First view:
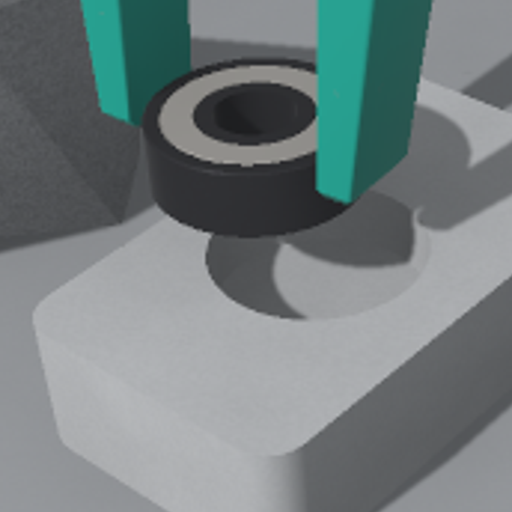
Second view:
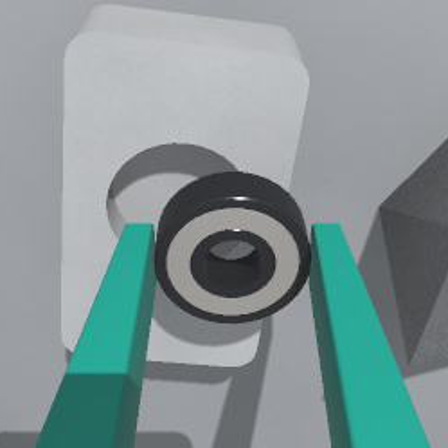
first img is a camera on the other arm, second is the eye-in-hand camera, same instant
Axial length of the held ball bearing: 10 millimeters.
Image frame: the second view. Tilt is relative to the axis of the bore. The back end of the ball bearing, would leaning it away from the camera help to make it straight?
No
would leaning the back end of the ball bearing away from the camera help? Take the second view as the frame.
no
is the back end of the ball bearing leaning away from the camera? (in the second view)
yes
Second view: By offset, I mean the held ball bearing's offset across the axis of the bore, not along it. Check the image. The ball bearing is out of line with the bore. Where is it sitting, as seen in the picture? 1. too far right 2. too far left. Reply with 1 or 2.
1
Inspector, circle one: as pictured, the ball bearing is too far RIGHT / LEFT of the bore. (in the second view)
Right
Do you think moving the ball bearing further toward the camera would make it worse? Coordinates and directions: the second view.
No
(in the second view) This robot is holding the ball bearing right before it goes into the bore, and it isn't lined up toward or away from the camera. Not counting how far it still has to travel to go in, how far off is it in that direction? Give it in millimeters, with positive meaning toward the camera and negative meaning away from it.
-2.1 mm
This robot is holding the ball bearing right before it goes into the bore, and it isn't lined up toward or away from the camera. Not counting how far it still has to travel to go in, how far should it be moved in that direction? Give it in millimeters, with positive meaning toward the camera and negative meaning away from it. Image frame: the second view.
+2.1 mm
